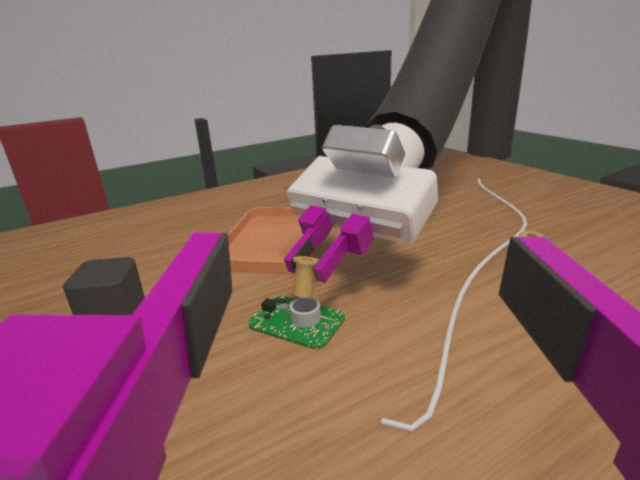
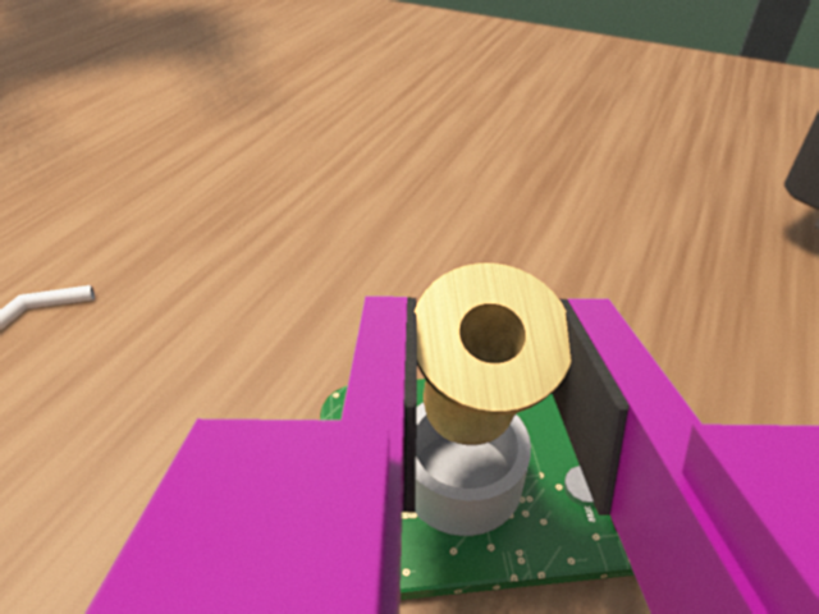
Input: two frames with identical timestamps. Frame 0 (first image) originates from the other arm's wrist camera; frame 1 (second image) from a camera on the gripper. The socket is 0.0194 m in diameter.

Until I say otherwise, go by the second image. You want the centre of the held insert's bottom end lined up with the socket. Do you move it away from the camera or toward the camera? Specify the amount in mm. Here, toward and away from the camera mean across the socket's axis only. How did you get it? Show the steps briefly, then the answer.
The second image: tip at (469, 400), socket at (465, 442)
The first image: tip at (303, 294), socket at (304, 305)
Let g be the gap along the axis, d the offset away from the second image's camera, and s the offset to the right in the second image
s ≈ -0.1 mm
In the second image it looks 7.2 mm out along the axis: 0.58 g + 0.81 d = 7.2
In the first image it looks 8.5 mm out along the axis: 0.83 g - 0.39 d + 0.41 s = 8.5
Solving: g = 10.8 mm, d = 1.1 mm
Answer: 1.1 mm toward

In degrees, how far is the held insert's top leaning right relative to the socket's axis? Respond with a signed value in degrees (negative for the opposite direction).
+4

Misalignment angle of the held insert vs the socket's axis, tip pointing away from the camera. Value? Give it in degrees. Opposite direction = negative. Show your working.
If it were straight, the held insert would be seen about 39° from end-on
It's seen about 20° from end-on
Its top leans 39 - 20 = 19° toward the camera, so its tip points away from the camera
Answer: +19
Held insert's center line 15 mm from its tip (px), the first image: (305, 275)
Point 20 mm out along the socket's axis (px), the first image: (303, 283)
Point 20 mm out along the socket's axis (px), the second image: (473, 369)
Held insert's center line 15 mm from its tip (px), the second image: (480, 368)
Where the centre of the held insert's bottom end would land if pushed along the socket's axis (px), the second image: (465, 437)
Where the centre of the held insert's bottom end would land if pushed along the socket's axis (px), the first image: (303, 306)
